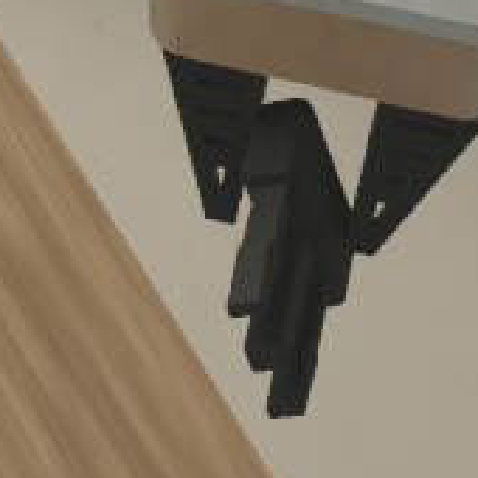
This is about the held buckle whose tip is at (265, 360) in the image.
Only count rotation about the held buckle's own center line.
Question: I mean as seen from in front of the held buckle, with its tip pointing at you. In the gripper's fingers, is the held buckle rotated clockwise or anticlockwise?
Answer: Anticlockwise
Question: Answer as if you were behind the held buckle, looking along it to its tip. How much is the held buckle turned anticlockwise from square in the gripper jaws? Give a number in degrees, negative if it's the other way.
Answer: -27
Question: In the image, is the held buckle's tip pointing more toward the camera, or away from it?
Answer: Toward
